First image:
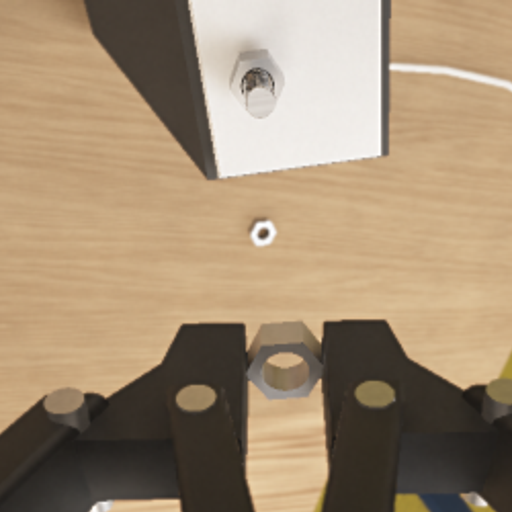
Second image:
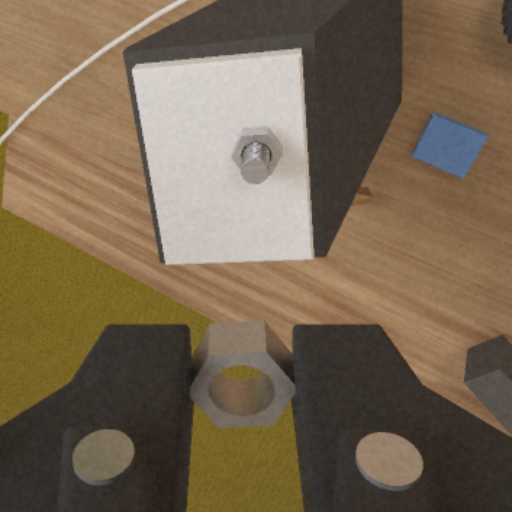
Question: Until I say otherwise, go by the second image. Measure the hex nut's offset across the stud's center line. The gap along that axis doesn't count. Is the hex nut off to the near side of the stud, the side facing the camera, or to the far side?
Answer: near

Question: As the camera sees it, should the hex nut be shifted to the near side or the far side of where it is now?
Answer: the far side

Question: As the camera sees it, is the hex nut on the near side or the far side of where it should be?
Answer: the near side
